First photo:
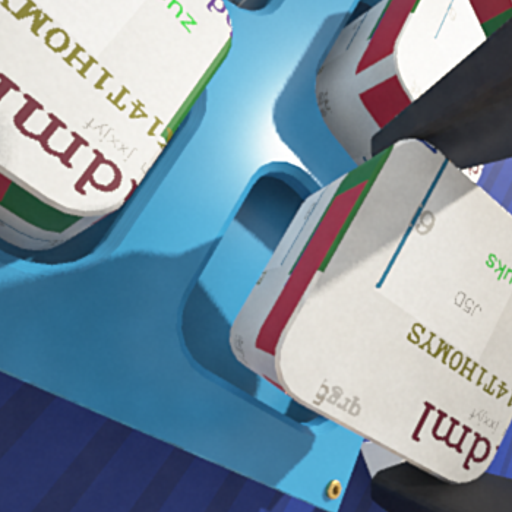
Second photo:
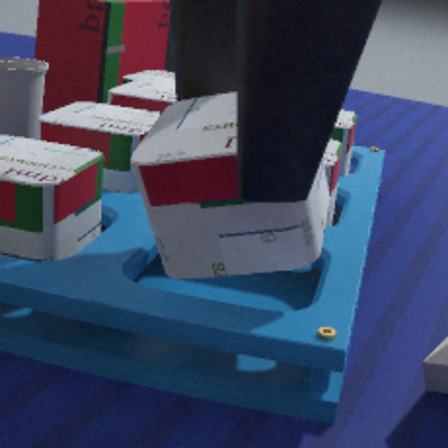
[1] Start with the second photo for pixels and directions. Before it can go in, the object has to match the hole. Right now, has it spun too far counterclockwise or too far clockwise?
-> counterclockwise
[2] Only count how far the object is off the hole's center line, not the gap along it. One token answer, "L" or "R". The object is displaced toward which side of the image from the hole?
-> R
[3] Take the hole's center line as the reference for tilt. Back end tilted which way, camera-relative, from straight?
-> Toward the camera.
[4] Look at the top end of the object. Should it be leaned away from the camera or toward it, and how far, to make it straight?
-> Away from the camera, 10 degrees
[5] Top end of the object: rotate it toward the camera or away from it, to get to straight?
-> Away
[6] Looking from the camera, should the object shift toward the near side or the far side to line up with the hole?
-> Far side
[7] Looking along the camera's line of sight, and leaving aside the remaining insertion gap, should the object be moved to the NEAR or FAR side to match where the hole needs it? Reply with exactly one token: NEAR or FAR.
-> FAR
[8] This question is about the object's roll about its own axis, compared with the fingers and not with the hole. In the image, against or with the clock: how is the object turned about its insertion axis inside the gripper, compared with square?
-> with the clock
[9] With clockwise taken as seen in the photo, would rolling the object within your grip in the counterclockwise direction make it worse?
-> No
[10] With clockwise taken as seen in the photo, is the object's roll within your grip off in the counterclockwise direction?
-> No
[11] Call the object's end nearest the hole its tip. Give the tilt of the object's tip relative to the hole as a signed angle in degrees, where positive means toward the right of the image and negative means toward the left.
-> +18°
